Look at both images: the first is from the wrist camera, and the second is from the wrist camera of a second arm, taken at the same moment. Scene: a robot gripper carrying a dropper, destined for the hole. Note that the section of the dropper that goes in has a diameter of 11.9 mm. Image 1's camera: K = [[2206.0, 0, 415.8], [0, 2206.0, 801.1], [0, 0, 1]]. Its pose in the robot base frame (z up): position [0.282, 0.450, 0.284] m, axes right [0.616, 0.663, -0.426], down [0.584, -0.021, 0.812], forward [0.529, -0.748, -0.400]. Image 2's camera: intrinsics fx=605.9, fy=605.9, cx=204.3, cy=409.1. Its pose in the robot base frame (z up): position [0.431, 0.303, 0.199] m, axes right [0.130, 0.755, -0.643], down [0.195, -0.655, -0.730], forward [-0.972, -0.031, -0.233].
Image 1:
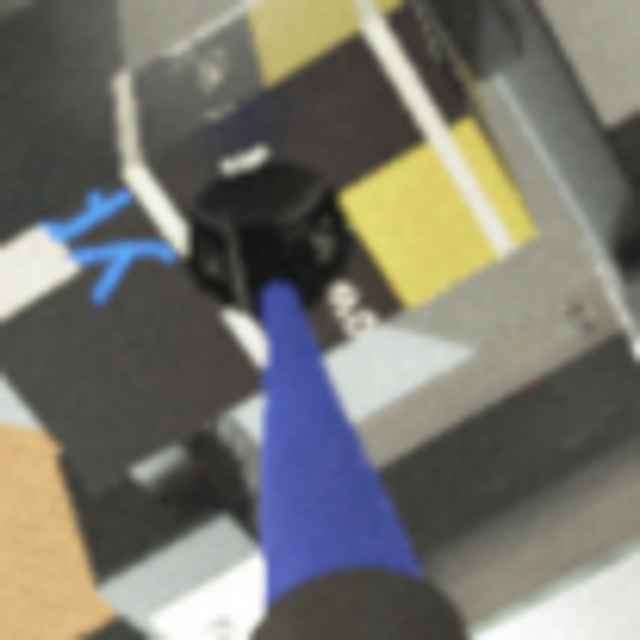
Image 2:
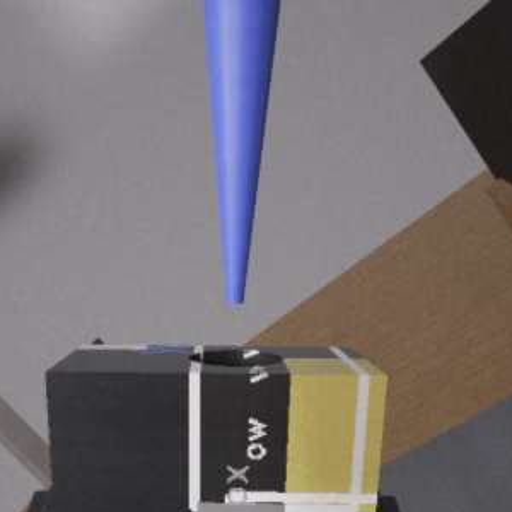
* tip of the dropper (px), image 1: (279, 297)
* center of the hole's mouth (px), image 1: (268, 243)
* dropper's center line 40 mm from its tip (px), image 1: (338, 581)
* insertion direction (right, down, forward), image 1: [-0.14, -0.64, 0.75]
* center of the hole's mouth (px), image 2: (235, 357)
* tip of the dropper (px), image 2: (234, 303)
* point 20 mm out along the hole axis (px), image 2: (238, 216)
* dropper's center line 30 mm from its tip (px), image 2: (240, 71)
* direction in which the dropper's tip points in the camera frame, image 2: [-0.01, 0.97, 0.25]
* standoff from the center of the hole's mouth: 8.0 mm
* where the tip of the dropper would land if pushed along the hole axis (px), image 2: (233, 358)
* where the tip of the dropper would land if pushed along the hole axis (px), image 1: (269, 251)
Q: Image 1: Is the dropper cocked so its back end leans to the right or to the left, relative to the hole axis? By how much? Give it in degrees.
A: 0°
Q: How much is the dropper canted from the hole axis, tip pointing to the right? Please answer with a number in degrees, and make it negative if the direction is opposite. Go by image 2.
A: 0
